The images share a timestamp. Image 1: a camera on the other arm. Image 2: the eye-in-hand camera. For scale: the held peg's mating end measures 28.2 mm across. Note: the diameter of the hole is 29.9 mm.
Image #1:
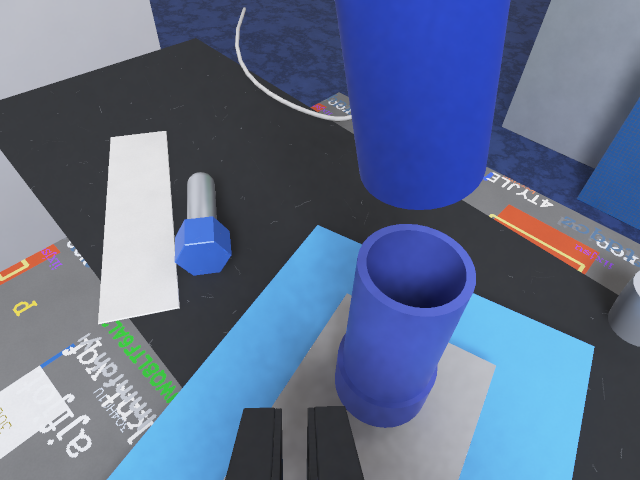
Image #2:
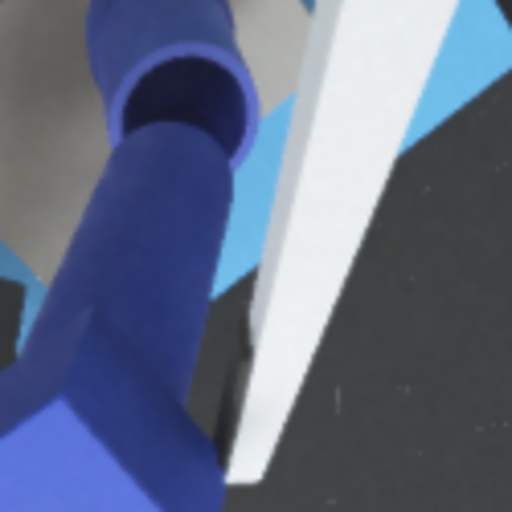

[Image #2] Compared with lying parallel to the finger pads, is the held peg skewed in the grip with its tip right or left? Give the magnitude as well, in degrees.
right, 12 degrees

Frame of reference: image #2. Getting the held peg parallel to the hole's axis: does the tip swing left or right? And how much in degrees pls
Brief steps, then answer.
Tip at [166, 190]
50 mm back along its center line: [132, 290]
If it were straight, that would be at [191, 298]
The difference has a component of 54.5 px left
At about 5.61 px/mm, that's 54.5 / 5.61 = 9.7 mm
Its tail end leans asin(9.7 / 50) = 11° that way, so its tip points right
Final answer: left, 11 degrees

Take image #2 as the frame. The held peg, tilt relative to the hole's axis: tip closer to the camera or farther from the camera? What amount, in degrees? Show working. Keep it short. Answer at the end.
Tip at [166, 190]
50 mm back along its center line: [132, 290]
If it were straight, that would be at [191, 298]
The difference has a component of 22.5 px closer to the camera
At about 5.04 px/mm, that's 22.5 / 5.04 = 4.5 mm
Its tail end leans asin(4.5 / 50) = 5° that way, so its tip points farther from the camera
Final answer: farther, 5 degrees
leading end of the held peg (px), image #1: [420, 164]
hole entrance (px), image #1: [416, 266]
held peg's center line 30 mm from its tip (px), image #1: [420, 36]
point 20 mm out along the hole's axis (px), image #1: [430, 218]
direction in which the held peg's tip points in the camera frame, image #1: [0.17, 0.63, 0.76]
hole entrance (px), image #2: [183, 123]
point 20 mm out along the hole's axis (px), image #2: [192, 154]
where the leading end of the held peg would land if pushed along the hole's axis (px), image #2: [151, 124]
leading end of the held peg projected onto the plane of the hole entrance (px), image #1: [393, 272]

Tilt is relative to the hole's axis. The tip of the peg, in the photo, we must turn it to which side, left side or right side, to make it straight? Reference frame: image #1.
left

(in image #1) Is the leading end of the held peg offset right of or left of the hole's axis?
left

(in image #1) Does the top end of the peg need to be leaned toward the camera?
No
